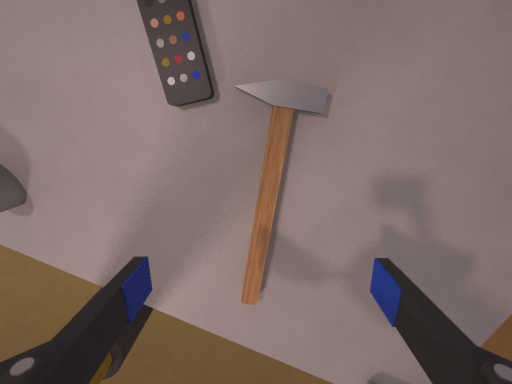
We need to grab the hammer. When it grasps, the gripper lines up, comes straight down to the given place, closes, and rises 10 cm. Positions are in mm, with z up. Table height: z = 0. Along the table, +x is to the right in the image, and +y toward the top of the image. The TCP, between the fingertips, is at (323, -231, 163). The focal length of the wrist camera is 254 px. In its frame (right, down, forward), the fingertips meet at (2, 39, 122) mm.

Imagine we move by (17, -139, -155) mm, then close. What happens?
It swings in the fingers, since they grip too far from its center of mass.

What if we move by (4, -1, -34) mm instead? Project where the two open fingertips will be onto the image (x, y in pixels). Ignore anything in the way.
(180, 242) and (354, 243)

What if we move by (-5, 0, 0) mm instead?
(140, 273) and (361, 274)
